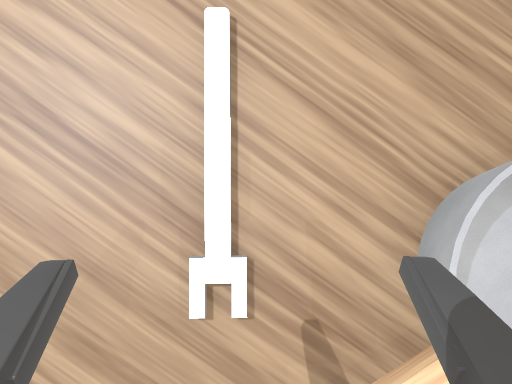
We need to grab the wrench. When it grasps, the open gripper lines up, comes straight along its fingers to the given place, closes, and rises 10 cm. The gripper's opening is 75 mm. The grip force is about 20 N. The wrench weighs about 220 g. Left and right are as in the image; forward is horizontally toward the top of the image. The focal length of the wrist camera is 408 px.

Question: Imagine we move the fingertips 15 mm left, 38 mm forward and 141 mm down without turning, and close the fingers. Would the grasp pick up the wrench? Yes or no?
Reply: No
